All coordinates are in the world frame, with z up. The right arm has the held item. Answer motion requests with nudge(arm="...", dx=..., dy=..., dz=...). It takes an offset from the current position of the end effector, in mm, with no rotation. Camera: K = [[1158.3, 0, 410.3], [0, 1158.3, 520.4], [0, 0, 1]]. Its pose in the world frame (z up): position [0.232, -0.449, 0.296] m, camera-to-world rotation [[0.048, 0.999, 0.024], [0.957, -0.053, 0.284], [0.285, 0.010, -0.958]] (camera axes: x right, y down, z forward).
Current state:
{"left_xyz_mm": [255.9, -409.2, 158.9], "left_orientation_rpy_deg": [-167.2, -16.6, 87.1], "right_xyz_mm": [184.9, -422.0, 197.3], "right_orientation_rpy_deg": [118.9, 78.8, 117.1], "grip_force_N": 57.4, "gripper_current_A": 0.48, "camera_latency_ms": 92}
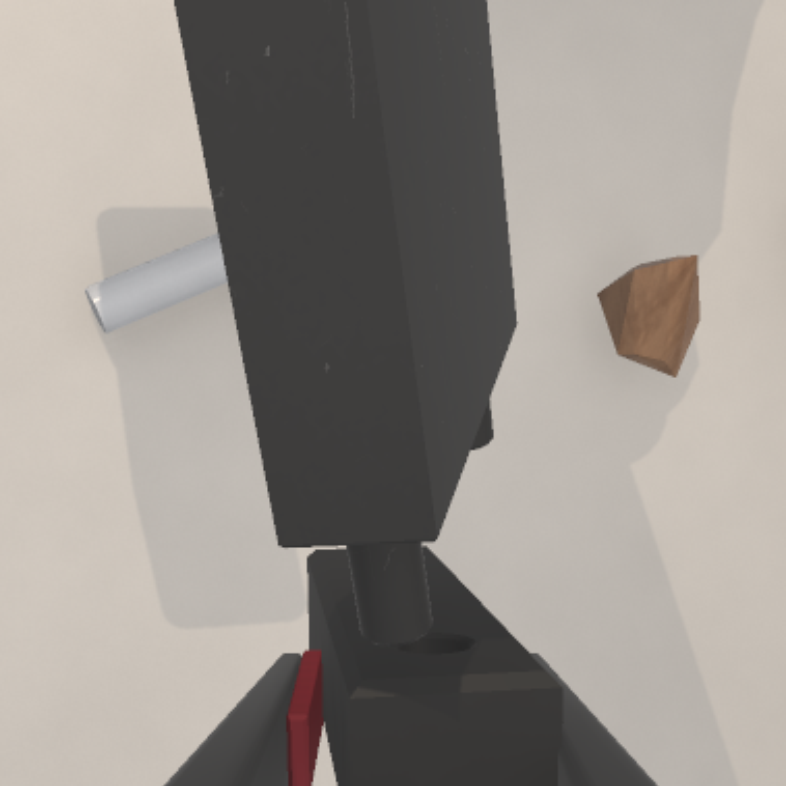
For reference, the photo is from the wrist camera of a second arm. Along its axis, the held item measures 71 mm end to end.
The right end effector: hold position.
nudge(arm="right", dx=0.0, dy=0.0, dz=0.0)
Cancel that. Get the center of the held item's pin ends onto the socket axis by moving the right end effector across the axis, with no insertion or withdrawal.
nudge(arm="right", dx=-1.6, dy=-0.4, dz=-13.0)
